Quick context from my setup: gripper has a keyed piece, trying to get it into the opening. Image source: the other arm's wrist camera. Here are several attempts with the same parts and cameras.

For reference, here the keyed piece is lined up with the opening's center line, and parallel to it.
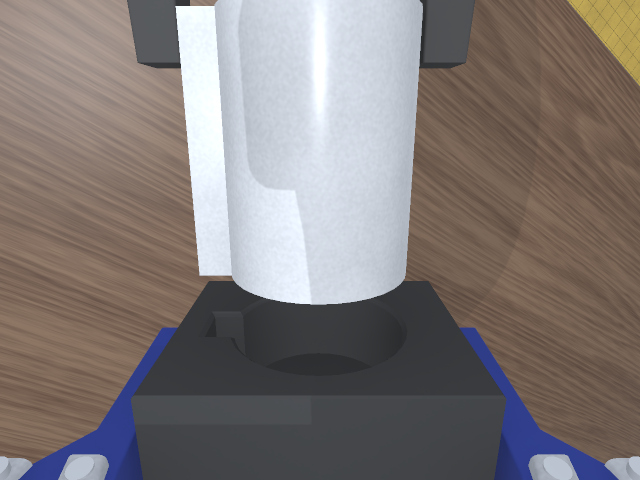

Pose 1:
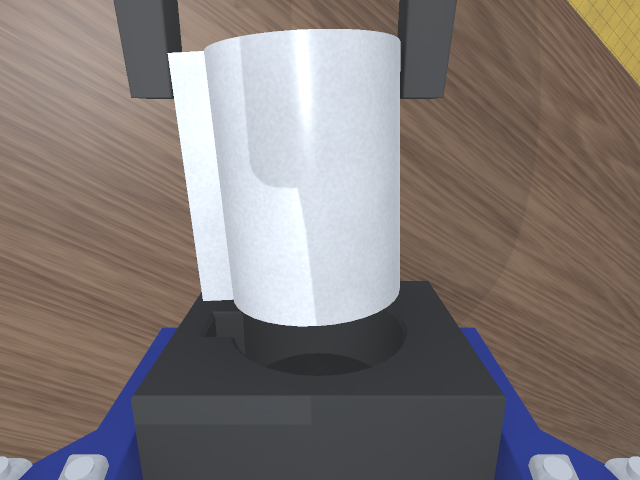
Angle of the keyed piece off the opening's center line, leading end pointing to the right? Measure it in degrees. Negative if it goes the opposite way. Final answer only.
3.0
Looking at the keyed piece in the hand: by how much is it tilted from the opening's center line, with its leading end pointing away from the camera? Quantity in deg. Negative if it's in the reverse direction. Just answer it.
-0.5
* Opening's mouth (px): [318, 323]
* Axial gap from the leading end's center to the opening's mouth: 8.7 mm

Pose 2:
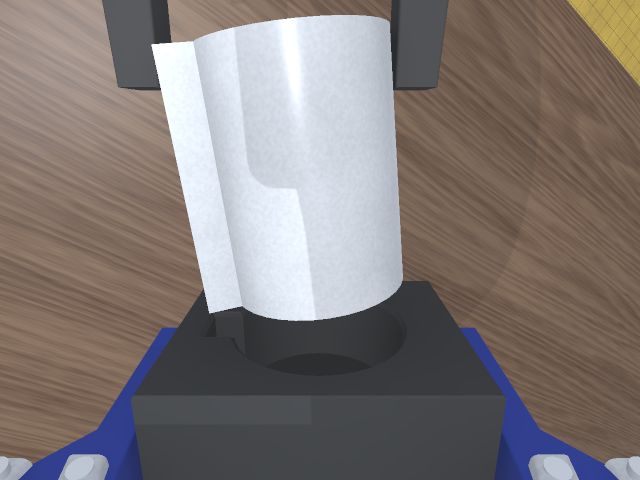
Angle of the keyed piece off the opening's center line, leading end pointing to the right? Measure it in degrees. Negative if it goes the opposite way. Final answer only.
6.3
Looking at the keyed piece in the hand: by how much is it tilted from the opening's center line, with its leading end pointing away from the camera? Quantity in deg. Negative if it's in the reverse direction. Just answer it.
1.3
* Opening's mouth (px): [318, 323]
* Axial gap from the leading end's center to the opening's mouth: 10.8 mm

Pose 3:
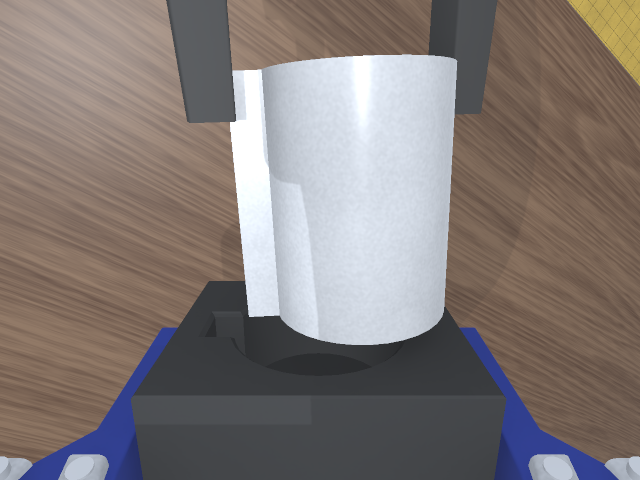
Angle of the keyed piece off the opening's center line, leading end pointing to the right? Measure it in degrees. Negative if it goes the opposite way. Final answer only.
2.3
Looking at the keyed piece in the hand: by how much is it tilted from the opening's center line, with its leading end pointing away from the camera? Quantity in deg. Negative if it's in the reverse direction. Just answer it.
0.2
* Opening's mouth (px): [318, 323]
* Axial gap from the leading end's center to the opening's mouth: 4.8 mm

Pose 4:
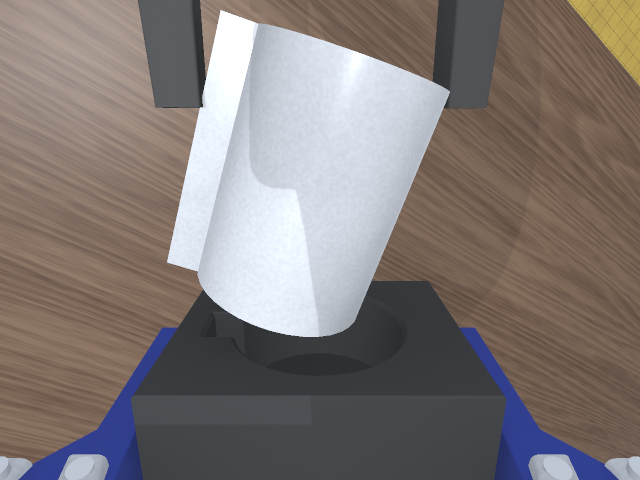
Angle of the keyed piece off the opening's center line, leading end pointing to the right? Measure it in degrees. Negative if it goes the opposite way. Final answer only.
-17.9
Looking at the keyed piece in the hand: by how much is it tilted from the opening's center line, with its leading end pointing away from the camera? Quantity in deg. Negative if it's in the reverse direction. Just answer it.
5.4
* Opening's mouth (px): [318, 323]
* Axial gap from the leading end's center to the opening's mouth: 8.9 mm
